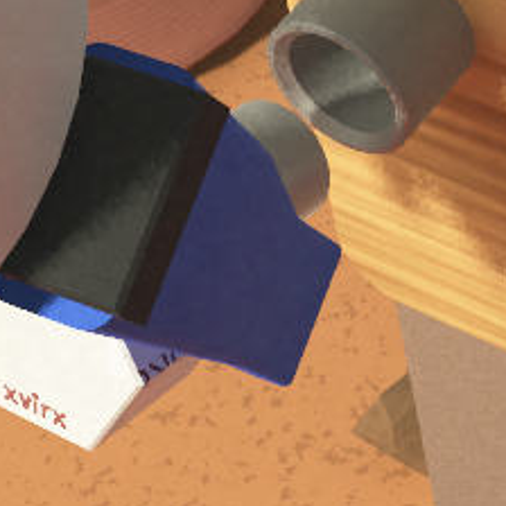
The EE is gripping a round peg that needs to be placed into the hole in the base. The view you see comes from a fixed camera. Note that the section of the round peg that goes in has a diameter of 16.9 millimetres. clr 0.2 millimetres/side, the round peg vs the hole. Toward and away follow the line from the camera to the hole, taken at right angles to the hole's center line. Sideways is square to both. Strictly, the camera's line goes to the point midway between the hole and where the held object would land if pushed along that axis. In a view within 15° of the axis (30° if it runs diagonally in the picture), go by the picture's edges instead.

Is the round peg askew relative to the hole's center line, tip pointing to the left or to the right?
Right
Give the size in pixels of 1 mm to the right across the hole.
7.6
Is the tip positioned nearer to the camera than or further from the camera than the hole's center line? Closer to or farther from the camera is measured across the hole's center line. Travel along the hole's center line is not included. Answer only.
Further
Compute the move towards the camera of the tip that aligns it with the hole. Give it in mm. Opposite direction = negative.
0.9
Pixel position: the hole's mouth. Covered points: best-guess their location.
(335, 91)
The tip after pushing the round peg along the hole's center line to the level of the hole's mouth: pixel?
(336, 96)
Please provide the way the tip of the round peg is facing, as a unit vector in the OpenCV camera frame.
[0.53, -0.46, 0.72]
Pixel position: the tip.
(285, 152)
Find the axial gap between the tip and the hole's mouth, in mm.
11.4
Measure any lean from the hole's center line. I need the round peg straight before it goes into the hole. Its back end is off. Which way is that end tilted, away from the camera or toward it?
Toward the camera.
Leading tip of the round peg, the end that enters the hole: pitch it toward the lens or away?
Toward the lens
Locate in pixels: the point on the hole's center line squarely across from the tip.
(285, 147)
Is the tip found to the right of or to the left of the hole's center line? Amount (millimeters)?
0.6 mm right
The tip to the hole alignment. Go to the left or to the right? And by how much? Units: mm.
0.6 mm left
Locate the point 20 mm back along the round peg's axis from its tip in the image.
(190, 221)
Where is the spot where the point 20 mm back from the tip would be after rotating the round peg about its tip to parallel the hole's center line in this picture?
(193, 256)
